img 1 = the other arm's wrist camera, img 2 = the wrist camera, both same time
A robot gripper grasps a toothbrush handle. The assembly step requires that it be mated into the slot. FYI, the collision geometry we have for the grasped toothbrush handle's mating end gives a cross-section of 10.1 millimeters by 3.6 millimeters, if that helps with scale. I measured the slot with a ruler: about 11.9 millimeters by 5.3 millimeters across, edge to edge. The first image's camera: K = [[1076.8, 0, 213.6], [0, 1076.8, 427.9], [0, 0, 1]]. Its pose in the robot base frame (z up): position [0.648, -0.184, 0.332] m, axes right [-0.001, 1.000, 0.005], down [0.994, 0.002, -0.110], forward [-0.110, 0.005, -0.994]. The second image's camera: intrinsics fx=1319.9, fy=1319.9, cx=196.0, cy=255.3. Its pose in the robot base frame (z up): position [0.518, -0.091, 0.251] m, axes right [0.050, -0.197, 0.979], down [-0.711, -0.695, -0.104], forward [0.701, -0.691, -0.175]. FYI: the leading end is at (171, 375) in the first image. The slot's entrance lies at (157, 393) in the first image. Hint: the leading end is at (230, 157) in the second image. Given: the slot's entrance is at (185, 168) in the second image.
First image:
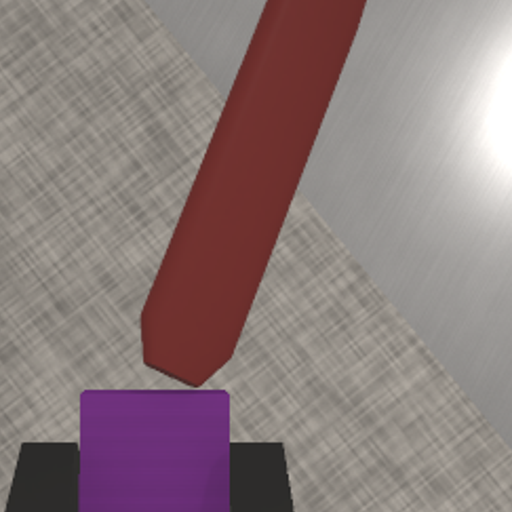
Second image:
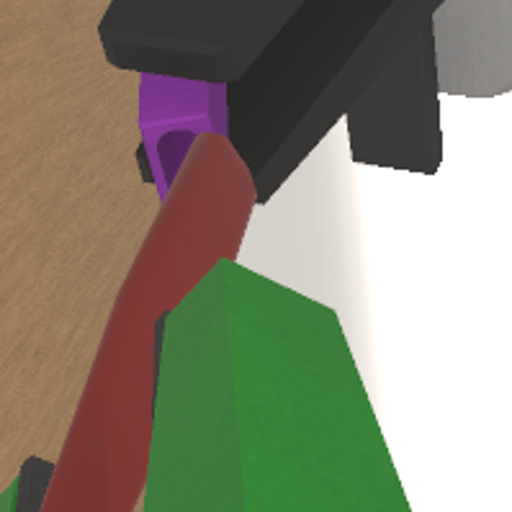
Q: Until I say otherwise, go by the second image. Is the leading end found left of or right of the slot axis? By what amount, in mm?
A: Right, 5.1 mm

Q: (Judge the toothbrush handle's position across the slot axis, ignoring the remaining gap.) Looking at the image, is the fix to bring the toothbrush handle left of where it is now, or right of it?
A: The fix is to bring it left.

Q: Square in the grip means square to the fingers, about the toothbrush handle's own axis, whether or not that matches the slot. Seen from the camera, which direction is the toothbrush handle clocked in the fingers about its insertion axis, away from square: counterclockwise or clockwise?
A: clockwise

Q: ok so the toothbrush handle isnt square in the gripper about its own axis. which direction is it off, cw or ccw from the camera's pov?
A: cw

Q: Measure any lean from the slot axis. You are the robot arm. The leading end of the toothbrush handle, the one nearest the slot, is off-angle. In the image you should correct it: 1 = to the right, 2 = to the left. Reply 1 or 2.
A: 2

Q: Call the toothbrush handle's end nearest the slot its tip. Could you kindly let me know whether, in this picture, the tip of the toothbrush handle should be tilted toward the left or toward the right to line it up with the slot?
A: The tip should be tilted toward the left.

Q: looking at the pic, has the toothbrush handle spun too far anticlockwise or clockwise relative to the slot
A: anticlockwise

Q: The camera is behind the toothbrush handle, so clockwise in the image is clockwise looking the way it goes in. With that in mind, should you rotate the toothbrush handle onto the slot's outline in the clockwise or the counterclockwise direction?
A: Rotate it in the clockwise direction.

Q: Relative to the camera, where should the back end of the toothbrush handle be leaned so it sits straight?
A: Away from the camera

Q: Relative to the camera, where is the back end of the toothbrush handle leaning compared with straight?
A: Toward the camera

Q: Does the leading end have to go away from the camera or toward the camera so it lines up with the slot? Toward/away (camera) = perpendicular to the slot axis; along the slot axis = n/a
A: Away

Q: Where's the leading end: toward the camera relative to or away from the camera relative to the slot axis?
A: Toward
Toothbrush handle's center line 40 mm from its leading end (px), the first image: (311, 17)
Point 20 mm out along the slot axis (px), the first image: (157, 198)
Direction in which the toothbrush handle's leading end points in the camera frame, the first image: [-0.35, 0.92, -0.16]
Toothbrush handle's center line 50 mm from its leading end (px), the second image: (137, 383)
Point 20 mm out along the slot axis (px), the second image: (186, 294)
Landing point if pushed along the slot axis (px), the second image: (229, 150)
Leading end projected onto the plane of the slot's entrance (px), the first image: (171, 388)

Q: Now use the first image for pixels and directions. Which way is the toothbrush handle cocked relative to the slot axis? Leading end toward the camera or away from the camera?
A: Toward
